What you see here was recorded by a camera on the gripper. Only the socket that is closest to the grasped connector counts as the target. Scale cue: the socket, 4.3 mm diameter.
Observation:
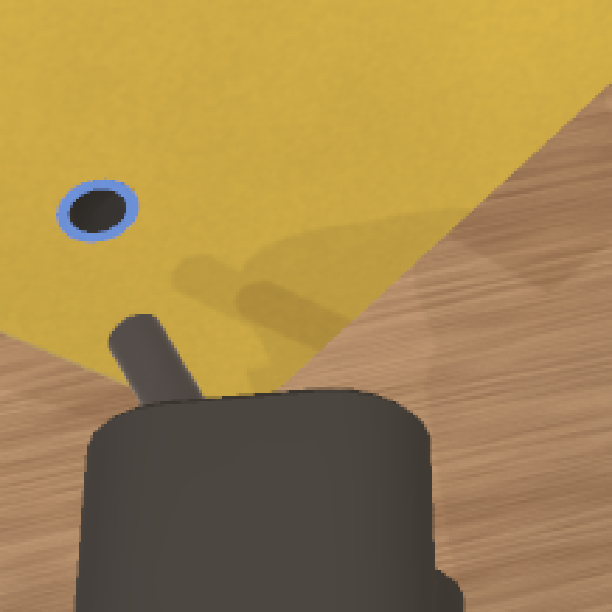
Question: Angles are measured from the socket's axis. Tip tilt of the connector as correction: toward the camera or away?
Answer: As correction, the tip should be tilted 5° away from the camera.
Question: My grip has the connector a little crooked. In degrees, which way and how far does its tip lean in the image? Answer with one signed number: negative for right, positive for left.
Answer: 11°
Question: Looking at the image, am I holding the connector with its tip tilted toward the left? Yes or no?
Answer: Yes
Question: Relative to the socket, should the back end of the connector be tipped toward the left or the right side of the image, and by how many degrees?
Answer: Toward the left side, 11 degrees
